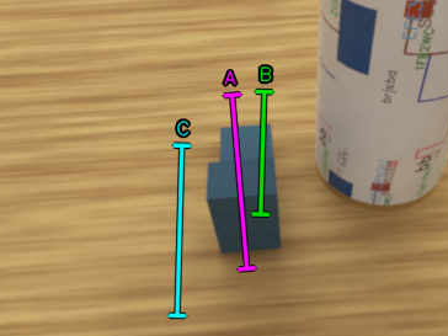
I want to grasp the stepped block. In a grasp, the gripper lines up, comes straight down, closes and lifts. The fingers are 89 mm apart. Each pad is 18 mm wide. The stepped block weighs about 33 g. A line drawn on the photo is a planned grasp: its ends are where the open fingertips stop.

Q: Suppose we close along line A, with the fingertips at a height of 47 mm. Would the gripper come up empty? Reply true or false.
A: true
